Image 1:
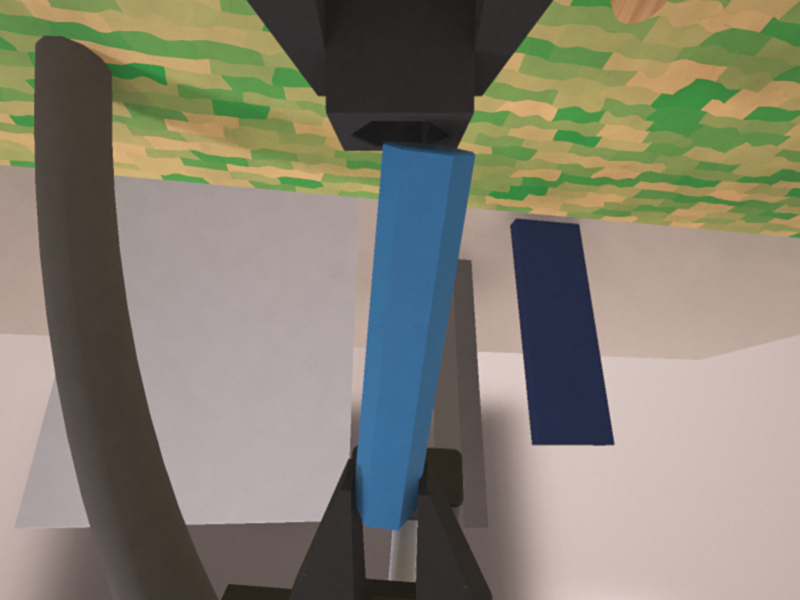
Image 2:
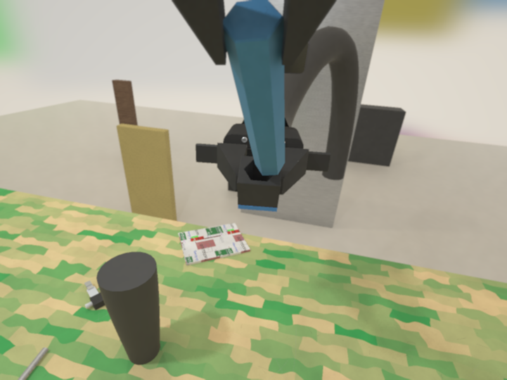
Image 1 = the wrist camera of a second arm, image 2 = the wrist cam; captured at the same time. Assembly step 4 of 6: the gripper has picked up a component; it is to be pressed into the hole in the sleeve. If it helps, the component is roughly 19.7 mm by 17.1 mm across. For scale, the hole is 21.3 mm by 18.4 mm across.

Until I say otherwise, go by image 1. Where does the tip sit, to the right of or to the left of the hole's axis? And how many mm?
6.3 mm right

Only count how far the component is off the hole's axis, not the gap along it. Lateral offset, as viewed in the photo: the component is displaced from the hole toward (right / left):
Right

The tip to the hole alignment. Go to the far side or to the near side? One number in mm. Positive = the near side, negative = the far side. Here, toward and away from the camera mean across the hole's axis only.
-3.2
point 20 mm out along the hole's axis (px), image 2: (261, 147)
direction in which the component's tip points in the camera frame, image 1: [0.10, -0.91, -0.40]

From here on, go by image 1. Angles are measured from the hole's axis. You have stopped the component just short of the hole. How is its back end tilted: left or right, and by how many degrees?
Left, 7°

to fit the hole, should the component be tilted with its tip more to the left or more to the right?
left
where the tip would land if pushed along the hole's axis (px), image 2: (269, 167)
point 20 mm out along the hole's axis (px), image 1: (399, 228)
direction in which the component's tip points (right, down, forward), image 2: [0.11, 0.33, 0.94]
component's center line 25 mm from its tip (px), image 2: (267, 145)

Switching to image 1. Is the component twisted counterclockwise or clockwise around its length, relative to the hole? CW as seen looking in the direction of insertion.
counterclockwise

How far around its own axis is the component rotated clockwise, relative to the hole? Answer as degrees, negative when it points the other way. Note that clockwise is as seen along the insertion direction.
-4
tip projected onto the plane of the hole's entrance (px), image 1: (429, 130)
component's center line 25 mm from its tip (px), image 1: (415, 259)

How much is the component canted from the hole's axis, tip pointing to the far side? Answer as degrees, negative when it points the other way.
-19

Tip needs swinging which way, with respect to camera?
Away from the camera.
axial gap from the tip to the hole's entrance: 3.3 mm
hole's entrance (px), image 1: (399, 135)
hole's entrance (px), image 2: (260, 170)
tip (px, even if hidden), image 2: (269, 163)
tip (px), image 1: (429, 146)
